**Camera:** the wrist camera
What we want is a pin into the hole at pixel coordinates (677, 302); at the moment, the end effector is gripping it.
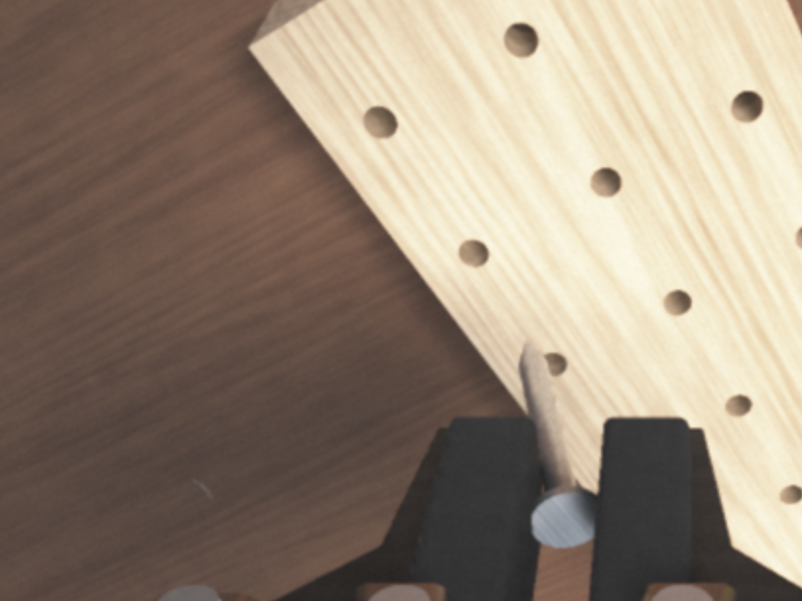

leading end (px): [527, 340]
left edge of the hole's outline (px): [662, 303]
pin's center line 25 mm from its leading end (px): [562, 498]
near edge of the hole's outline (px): [677, 289]
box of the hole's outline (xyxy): [662, 289, 692, 315]
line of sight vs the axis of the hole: 30°
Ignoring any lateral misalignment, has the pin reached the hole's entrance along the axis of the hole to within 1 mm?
no
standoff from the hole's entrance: 31.9 mm
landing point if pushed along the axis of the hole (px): [531, 205]
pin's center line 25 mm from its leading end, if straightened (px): [521, 490]
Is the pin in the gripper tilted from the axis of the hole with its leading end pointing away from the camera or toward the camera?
toward
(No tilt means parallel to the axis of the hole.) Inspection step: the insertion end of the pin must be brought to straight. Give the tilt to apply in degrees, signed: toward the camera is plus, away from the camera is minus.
-4°
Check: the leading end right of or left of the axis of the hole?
left
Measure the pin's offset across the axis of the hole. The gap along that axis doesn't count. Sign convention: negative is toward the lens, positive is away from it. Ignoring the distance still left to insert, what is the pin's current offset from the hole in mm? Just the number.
-15.2
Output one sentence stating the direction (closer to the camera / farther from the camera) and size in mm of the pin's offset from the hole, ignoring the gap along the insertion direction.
The pin is 15.2 mm closer to the camera.
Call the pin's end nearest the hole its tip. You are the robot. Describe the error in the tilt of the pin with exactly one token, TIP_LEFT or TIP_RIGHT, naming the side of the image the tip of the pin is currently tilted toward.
TIP_LEFT
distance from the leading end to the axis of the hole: 23.6 mm
